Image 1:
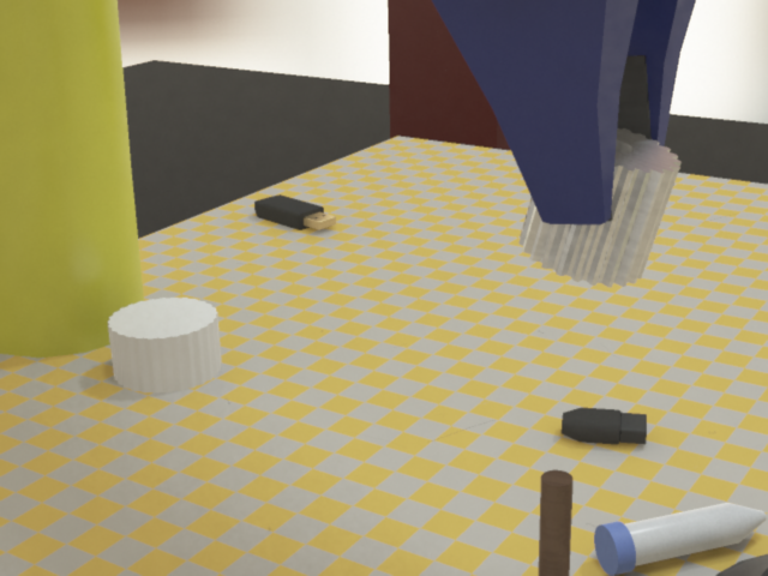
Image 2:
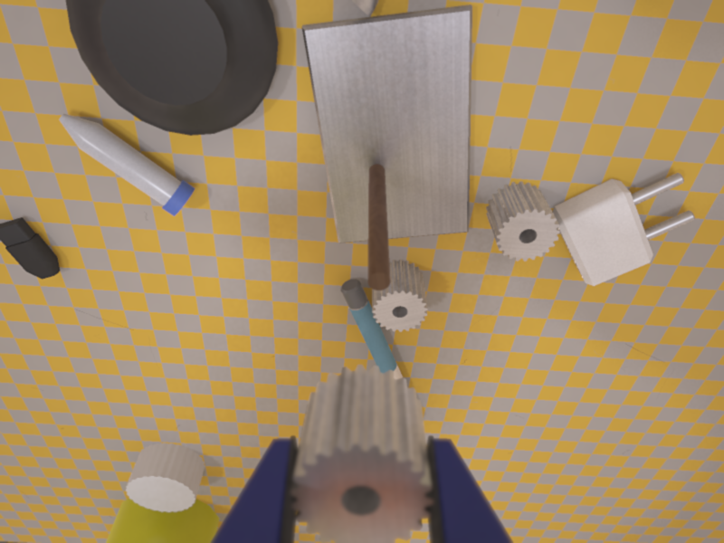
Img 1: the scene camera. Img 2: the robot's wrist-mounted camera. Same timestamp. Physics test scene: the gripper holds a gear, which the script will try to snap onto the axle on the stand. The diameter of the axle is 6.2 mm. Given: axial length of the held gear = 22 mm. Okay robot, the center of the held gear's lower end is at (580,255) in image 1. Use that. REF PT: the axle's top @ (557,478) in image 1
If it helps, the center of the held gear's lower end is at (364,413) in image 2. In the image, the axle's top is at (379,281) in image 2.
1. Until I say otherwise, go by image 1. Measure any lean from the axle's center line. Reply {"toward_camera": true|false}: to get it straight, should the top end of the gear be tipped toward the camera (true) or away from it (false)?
{"toward_camera": false}

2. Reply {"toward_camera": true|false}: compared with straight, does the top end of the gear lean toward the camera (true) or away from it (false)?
{"toward_camera": true}

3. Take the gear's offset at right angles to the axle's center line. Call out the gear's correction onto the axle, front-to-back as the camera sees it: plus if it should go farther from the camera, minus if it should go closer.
-3 mm

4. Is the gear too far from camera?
Yes

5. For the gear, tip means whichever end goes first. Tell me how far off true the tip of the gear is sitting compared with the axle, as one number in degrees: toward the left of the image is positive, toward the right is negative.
14.0°

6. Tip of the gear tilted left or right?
Left

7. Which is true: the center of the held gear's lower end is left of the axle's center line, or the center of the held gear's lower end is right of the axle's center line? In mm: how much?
right, 3 mm

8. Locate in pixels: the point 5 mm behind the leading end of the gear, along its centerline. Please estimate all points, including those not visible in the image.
(588,231)

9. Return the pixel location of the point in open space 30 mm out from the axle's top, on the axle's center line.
(561,334)

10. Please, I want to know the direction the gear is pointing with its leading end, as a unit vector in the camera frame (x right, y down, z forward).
[-0.20, 0.87, 0.45]

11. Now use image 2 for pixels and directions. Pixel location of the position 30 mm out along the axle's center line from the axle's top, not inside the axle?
(380,365)

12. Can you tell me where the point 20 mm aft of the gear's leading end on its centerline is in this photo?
(361,493)

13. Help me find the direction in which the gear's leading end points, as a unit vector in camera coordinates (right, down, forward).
[0.03, -0.39, 0.92]

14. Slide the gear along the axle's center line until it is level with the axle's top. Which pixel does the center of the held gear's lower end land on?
(366,276)

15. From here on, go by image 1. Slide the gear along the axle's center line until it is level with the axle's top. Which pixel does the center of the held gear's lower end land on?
(572,471)

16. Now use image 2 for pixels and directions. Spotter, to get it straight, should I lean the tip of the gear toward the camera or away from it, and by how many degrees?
Toward the camera, 14.5°

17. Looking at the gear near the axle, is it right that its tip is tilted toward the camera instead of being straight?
No
